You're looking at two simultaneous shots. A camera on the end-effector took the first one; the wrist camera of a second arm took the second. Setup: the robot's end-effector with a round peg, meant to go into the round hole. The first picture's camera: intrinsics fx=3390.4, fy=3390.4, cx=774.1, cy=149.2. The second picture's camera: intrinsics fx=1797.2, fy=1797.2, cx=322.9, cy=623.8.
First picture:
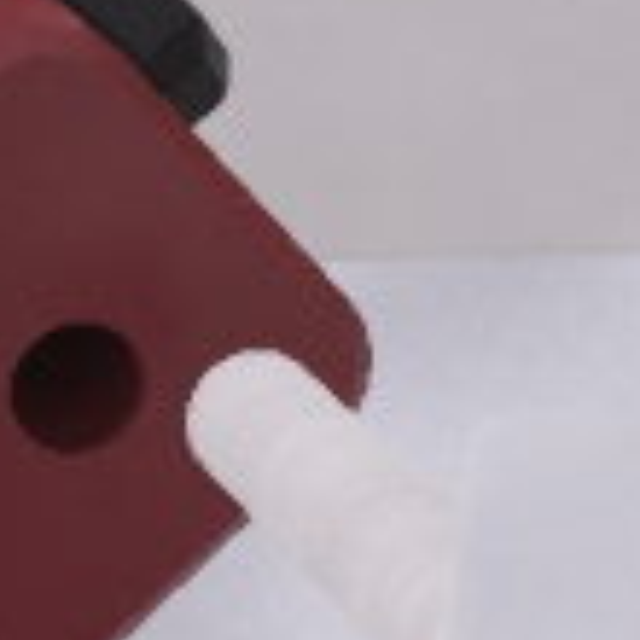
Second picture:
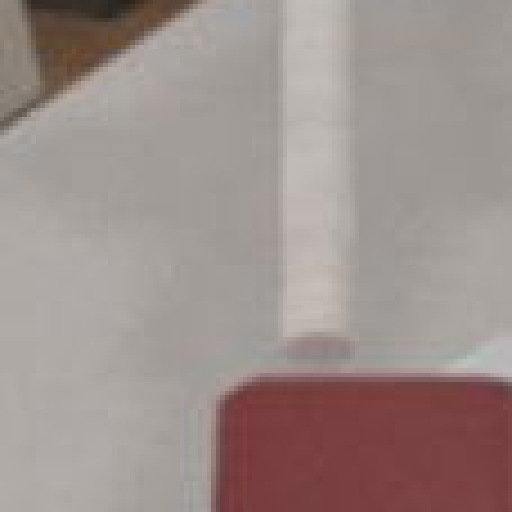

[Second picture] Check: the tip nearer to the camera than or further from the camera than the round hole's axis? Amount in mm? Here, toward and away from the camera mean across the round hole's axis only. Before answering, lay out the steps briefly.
The second picture: tip at (317, 350), round hole at (376, 455)
The first picture: tip at (253, 416), round hole at (78, 388)
Let g be the gap along the axis, d the offset away from the second picture's camera, and s the offset to the right in the second picture
s ≈ -5.9 mm
In the second picture it looks 10.3 mm out along the axis: 0.91 g - 0.42 d - 0.01 s = 10.3
In the first picture it looks 6.8 mm out along the axis: 0.37 g + 0.92 d + 0.12 s = 6.8
Solving: g = 12.7 mm, d = 3.1 mm
So: 3.1 mm further
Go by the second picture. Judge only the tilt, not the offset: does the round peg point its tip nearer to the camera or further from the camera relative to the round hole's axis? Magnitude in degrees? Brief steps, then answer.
Tip at (317, 350)
30 mm back along its center line: (318, 91)
If it were straight, that would be at (324, 93)
The difference has a component of 2.2 px nearer to the camera
At about 5.86 px/mm, that's 2.2 / 5.86 = 0.4 mm
Its rear end leans asin(0.4 / 30) = 1° that way, so its tip points further from the camera
So: 1° further
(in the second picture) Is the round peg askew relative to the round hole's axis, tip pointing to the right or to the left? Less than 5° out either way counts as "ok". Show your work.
Tip at (317, 350)
30 mm back along its center line: (318, 91)
If it were straight, that would be at (324, 93)
The difference has a component of 5.9 px to the left
At about 9.59 px/mm, that's 5.9 / 9.59 = 0.6 mm
Its rear end leans asin(0.6 / 30) = 1° that way, so its tip points to the right
So: ok
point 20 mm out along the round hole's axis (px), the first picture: (169, 504)
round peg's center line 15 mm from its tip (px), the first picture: (340, 501)
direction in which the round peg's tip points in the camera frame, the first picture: [-0.42, -0.21, 0.88]
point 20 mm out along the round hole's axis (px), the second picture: (379, 270)
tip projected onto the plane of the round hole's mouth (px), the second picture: (315, 467)
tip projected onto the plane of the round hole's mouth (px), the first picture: (191, 349)
